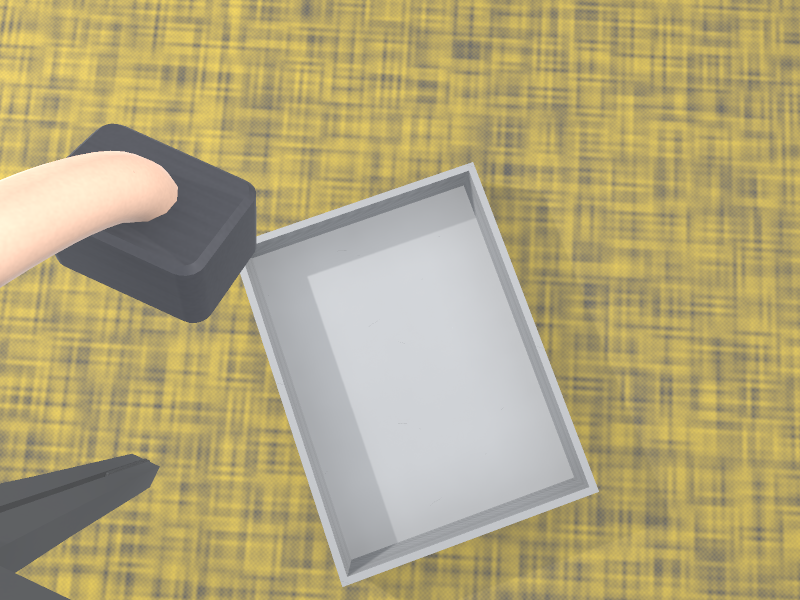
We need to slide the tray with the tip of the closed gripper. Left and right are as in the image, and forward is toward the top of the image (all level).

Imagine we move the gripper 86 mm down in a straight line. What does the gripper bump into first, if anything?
Nothing
